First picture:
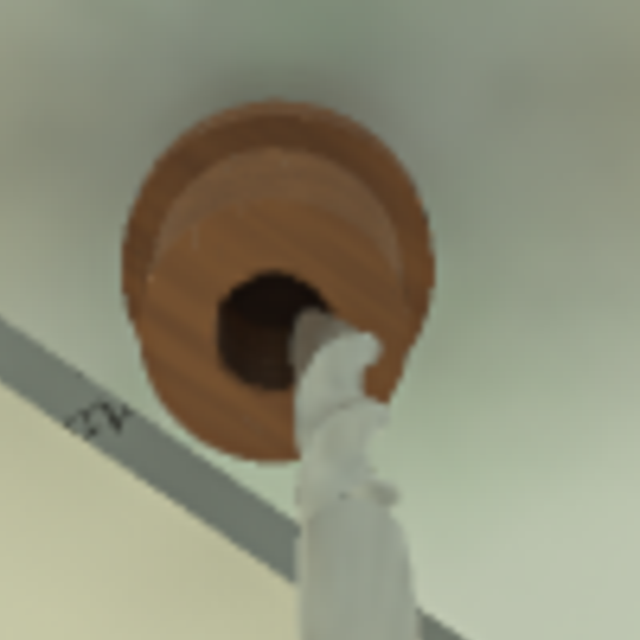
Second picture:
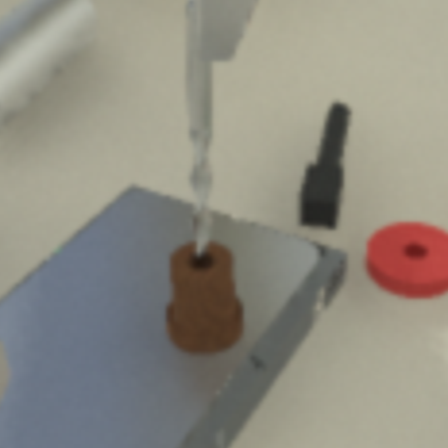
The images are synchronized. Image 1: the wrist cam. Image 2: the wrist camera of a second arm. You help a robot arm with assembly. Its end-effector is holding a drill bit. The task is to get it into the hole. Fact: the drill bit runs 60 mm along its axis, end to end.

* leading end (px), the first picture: (335, 339)
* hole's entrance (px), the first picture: (274, 333)
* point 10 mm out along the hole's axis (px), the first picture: (271, 378)
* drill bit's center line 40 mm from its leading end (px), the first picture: (356, 605)
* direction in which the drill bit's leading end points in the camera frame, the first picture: [-0.02, -0.31, 0.95]
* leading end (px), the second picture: (201, 250)
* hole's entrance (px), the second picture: (201, 260)
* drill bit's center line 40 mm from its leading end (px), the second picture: (199, 97)
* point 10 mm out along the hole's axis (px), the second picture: (199, 226)
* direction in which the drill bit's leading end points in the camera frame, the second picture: [-0.08, 0.79, 0.61]
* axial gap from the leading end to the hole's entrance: 0.2 mm
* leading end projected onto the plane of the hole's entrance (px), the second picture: (201, 251)
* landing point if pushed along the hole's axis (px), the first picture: (335, 338)
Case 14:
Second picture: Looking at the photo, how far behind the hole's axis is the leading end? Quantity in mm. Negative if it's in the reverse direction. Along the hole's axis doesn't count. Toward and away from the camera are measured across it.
3.3
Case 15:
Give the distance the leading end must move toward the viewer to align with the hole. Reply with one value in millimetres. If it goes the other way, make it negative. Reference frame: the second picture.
3.3
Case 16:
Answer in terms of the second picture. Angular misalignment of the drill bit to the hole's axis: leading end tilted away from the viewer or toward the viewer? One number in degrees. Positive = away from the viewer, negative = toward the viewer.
-1
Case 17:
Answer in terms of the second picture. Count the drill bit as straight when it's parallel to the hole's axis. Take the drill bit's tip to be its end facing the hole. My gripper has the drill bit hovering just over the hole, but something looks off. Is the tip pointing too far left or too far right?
Too far left.
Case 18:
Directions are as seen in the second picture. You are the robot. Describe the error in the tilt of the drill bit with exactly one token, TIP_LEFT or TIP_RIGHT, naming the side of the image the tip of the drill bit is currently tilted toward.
TIP_LEFT
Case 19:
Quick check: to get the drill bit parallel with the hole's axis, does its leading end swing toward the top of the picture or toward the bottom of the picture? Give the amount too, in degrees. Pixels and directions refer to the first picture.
down, 2°
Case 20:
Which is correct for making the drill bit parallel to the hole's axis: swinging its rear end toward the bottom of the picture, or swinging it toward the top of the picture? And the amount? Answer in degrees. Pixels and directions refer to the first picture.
up, 2°
